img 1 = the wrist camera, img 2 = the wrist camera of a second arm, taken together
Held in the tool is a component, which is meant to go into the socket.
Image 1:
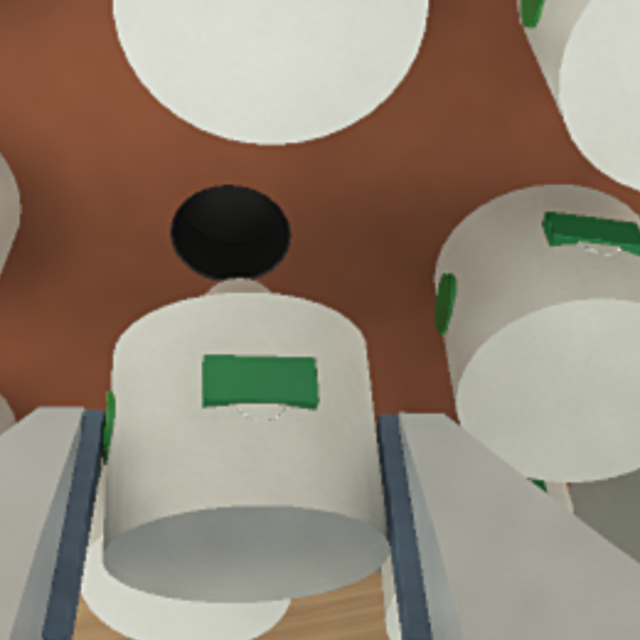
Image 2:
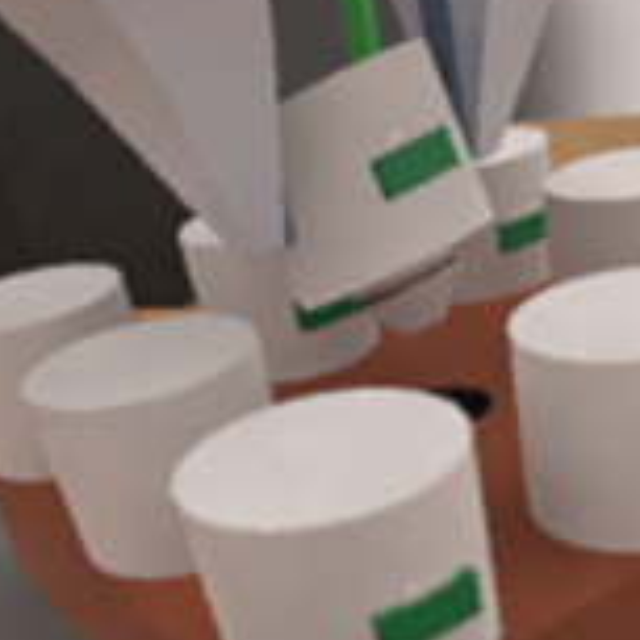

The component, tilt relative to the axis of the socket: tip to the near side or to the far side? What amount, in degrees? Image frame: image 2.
12° to the near side
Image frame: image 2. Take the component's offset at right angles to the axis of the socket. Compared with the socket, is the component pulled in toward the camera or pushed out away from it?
Pulled in
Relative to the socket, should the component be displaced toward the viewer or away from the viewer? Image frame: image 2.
Away from the viewer
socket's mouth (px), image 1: (230, 235)
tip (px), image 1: (238, 293)
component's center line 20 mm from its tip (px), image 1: (242, 440)
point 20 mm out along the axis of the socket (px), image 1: (221, 330)
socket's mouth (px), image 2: (441, 407)
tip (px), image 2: (424, 324)
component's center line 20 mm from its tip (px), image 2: (365, 191)
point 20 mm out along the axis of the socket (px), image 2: (420, 282)
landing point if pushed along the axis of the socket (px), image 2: (438, 414)
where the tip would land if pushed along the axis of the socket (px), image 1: (243, 228)
